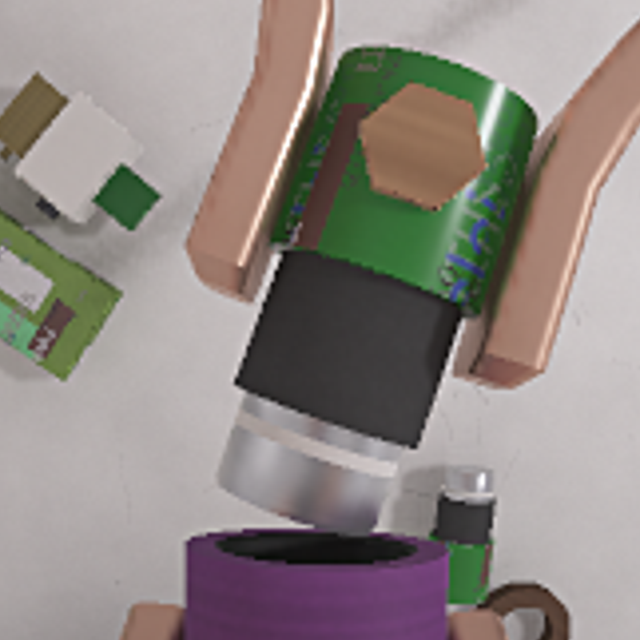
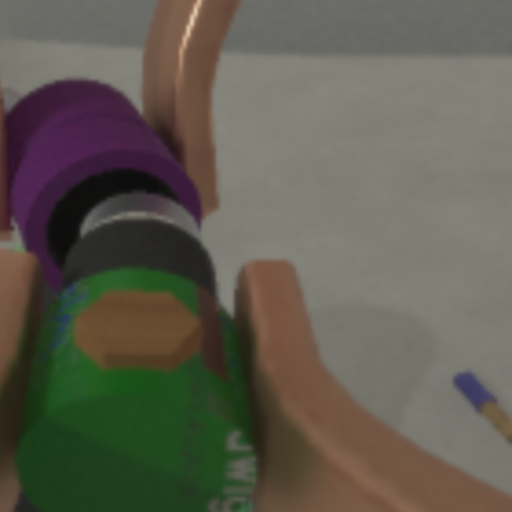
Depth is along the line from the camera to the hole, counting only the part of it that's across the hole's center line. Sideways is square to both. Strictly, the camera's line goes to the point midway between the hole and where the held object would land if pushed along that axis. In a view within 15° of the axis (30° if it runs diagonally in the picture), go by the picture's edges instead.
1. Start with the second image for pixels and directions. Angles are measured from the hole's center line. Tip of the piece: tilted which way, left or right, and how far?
16° to the right

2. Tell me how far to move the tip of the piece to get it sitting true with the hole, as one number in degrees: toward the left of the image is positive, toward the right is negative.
16°

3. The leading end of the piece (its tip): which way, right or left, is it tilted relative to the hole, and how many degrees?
Right, 16°

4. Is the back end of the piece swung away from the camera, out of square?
No

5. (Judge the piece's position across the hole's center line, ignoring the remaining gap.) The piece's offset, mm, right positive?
2 mm

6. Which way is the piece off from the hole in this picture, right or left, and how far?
Right, 2 mm
